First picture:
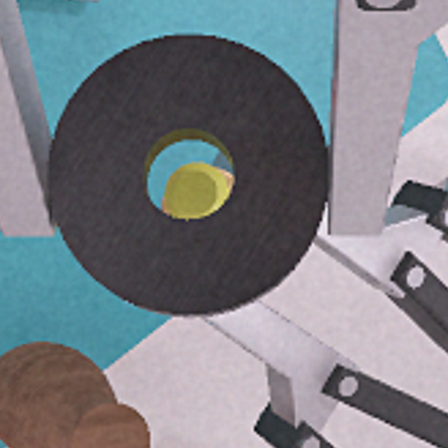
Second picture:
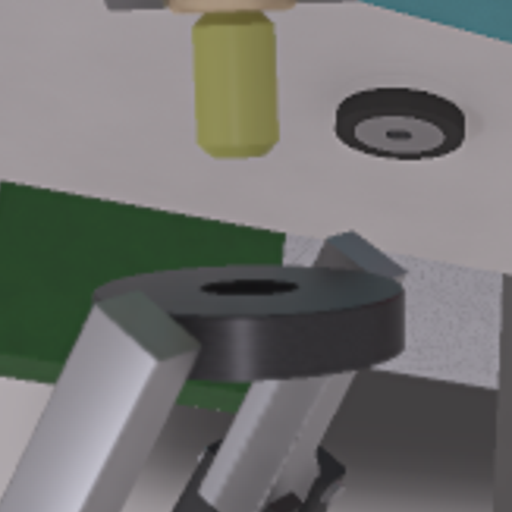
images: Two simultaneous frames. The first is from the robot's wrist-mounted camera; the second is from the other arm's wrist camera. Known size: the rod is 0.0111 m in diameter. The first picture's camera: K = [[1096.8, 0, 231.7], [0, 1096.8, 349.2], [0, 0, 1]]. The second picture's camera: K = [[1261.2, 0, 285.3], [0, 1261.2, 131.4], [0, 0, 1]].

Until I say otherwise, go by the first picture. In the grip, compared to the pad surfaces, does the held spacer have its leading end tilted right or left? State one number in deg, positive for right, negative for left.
-2
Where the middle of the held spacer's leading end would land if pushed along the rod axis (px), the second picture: x=244, y=156
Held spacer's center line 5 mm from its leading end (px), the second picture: x=249, y=324
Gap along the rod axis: 18 mm

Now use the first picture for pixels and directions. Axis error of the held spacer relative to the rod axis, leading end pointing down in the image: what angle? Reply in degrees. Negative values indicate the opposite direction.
0
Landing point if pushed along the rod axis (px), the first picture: x=200, y=202
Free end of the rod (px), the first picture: x=195, y=192
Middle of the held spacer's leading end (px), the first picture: x=191, y=183

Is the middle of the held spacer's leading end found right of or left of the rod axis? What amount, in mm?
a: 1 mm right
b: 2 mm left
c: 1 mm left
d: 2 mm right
a
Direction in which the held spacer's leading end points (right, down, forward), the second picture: [-0.01, -1.00, -0.04]
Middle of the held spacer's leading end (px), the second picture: x=249, y=287
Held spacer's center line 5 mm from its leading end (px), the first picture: x=189, y=177
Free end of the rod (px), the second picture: x=238, y=155

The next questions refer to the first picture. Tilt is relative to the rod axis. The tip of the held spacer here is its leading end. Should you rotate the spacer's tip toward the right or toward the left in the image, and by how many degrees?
Toward the right, 2°

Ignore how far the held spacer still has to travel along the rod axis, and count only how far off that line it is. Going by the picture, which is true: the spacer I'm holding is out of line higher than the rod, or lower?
lower
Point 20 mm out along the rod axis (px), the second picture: x=244, y=302
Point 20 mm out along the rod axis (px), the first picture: x=183, y=169

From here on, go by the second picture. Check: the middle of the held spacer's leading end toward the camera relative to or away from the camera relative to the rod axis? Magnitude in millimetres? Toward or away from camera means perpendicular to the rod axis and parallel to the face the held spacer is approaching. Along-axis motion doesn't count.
2 mm toward

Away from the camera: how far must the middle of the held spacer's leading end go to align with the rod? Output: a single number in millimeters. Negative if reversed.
+2

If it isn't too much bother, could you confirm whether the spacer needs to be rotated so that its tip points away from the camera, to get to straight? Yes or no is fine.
No

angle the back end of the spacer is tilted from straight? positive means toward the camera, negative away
+2°
